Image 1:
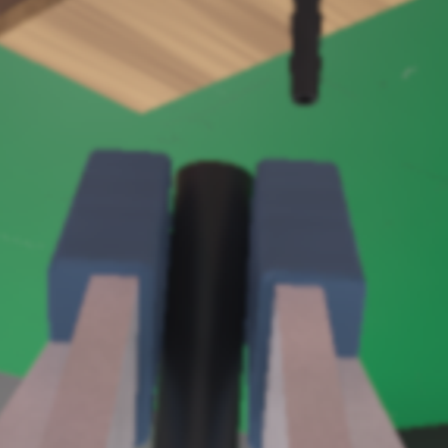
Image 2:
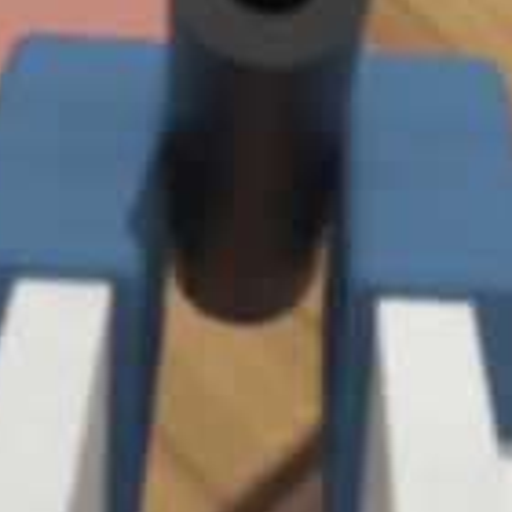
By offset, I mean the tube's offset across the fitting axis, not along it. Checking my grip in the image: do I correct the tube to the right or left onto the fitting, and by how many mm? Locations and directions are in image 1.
Right, 10.3 mm
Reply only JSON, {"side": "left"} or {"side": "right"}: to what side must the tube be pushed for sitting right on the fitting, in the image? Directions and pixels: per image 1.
{"side": "right"}
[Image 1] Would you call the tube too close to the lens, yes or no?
No
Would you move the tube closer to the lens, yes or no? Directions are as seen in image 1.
Yes
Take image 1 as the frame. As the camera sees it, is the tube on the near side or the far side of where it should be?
the far side
